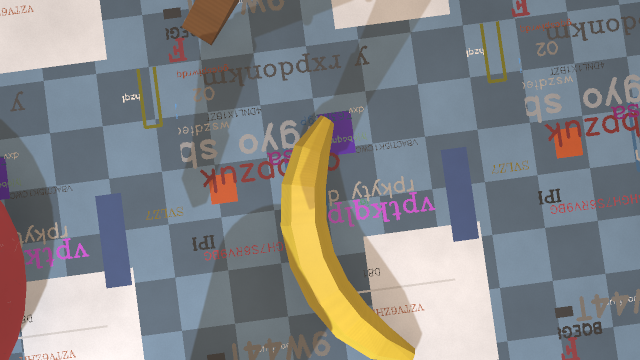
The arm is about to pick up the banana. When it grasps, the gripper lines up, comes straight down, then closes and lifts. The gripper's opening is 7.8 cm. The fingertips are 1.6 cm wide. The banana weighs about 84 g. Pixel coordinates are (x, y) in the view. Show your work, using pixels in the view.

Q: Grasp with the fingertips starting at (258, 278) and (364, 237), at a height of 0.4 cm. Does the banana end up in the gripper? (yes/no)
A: Way in: clear.
The fingers overlap it by 2.3 cm from their tips.
Width at the pads: 3.1 cm
Once gripped, the pads press on it head-on.
Weight: about 84 g
Center of mass: (326, 254), 1.0 cm horizontally from the middle of where it's gripped
The pads can hold that.
Answer: yes
